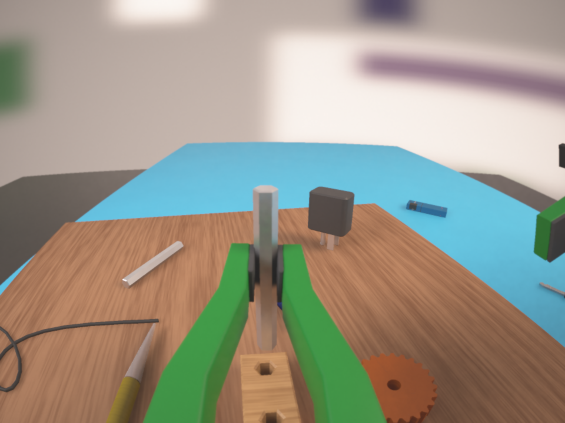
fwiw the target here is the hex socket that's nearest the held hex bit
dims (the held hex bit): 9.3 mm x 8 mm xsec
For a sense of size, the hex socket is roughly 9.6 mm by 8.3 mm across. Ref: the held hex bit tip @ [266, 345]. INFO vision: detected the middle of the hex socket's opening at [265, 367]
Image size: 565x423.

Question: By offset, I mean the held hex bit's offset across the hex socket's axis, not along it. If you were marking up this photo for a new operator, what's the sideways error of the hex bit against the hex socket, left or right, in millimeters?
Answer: Right, 1 mm
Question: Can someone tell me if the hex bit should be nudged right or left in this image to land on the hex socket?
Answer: It should be nudged left.
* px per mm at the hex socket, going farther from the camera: 1.5
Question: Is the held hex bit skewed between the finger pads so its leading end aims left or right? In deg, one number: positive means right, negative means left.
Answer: 1
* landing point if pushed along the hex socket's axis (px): [267, 364]
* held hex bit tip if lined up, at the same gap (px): [264, 348]
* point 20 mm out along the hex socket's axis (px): [264, 339]
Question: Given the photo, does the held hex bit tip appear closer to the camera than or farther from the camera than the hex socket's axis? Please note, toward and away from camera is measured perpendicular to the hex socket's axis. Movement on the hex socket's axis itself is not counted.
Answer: farther
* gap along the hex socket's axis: 14 mm
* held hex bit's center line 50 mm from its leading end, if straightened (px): [265, 254]
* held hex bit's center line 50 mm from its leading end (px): [265, 254]
